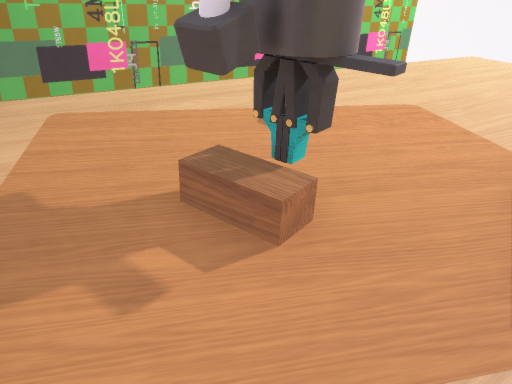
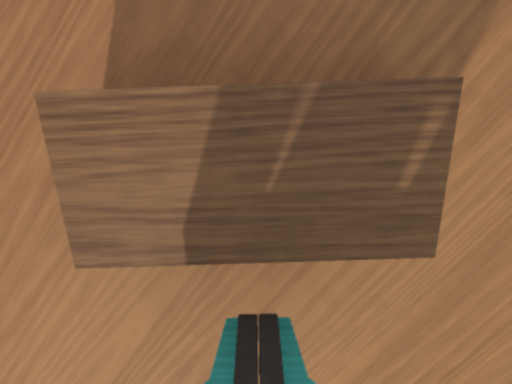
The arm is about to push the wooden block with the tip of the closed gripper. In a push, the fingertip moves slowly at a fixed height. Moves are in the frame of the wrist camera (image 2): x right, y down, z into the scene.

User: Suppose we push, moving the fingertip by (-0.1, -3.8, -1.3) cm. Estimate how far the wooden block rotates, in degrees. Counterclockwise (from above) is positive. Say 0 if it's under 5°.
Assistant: 0

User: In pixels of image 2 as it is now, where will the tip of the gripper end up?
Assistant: (255, 203)

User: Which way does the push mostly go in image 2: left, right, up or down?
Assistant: up

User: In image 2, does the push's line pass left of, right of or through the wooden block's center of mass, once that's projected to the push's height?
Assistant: Through it
